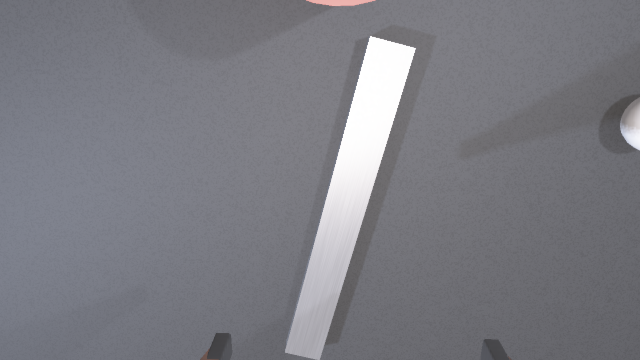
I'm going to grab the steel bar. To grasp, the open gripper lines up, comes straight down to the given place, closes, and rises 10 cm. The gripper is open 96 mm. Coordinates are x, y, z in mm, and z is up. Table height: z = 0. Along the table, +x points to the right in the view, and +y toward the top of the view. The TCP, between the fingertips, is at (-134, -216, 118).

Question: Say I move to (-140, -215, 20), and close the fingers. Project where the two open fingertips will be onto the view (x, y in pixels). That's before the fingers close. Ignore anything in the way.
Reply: (258, 230) and (415, 233)

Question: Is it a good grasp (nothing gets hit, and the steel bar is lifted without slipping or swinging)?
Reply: No
